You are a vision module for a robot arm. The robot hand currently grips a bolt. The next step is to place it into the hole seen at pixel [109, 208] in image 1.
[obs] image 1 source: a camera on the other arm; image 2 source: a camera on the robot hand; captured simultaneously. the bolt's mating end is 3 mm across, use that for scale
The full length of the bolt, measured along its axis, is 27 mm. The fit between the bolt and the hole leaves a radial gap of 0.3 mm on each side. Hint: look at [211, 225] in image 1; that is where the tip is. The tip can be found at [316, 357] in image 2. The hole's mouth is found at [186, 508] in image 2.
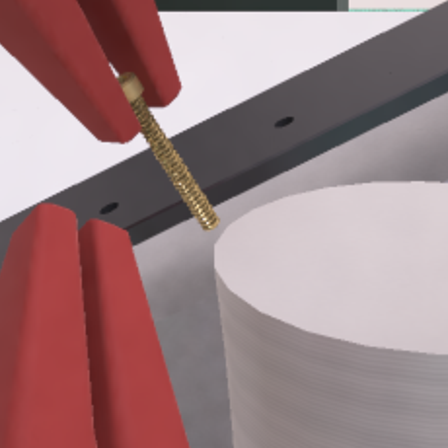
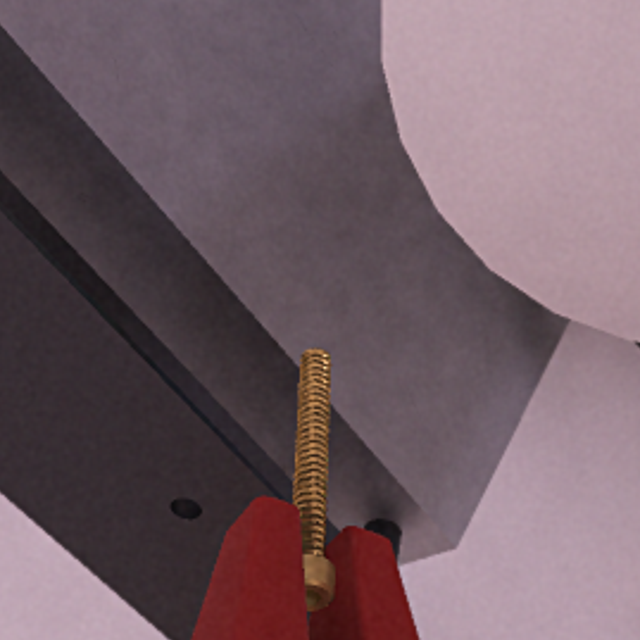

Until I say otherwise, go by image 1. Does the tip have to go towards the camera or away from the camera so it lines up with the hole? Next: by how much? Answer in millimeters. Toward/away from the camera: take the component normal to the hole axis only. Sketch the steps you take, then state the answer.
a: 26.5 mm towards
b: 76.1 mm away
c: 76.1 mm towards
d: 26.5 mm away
Image 1: tip at [211, 225], hole at [109, 208]
Image 2: tip at [316, 357], hole at [186, 508]
Let g be the gap along the axis, d the offset away from image 1's camera, and s the offset to the right in image 1
s ≈ 13.3 mm
In image 1 it looks -8.9 mm out along the axis: 0.93 g + 0.37 d - 0.01 s = -8.9
In image 2 it looks 7.9 mm across the axis (right is positive): -0.67 d - 0.74 s = 7.9
Solving: g = 1.1 mm, d = -26.5 mm
Final answer: d

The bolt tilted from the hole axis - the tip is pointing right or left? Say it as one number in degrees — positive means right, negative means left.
7

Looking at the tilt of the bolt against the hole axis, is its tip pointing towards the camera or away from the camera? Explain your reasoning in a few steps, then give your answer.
Tip at [211, 225]
20 mm back along its center line: [143, 118]
If it were straight, that would be at [156, 108]
The difference has a component of 2.7 px towards the camera
At about 2.26 px/mm, that's 2.7 / 2.26 = 1.2 mm
Its back end leans asin(1.2 / 20) = 3° that way, so its tip points away from the camera
Final answer: Away

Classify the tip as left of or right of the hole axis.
Right
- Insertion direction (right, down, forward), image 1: [0.43, 0.85, 0.31]
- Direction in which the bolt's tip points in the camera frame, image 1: [0.53, 0.77, 0.36]
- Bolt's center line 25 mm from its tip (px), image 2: [306, 579]
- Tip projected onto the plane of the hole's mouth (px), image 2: [317, 348]
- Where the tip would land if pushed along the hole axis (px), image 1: [215, 232]

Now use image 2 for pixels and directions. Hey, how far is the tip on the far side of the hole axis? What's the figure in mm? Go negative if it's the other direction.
-28.3

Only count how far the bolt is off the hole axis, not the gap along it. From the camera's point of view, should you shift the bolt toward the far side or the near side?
The far side
